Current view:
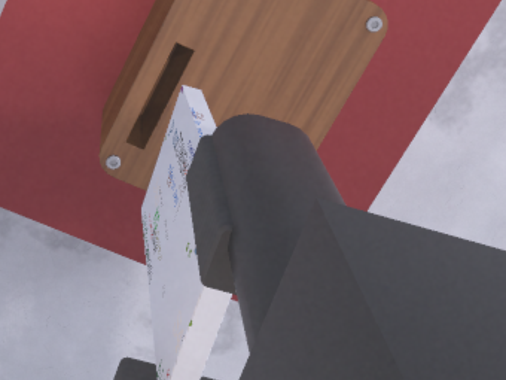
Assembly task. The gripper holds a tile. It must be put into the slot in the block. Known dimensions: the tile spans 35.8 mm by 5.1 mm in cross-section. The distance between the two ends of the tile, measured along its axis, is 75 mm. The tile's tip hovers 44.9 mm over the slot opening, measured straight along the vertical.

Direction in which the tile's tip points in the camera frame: [-0.02, -0.27, 0.96]
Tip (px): [170, 150]
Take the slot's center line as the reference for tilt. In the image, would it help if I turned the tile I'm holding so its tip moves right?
Yes
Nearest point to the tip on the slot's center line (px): [166, 158]
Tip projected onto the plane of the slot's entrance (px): [162, 90]
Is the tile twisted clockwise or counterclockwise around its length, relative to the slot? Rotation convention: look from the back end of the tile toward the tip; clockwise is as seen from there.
Counterclockwise
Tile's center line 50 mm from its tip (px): [190, 245]
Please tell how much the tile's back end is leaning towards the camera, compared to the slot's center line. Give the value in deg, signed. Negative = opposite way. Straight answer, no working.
+3
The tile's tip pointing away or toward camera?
away
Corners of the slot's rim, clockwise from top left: [175, 42], [194, 50], [143, 150], [125, 142]
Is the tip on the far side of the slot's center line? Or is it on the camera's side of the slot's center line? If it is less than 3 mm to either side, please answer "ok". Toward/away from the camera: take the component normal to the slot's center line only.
ok
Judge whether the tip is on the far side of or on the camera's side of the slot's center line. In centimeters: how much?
Camera's side, 0.22 cm
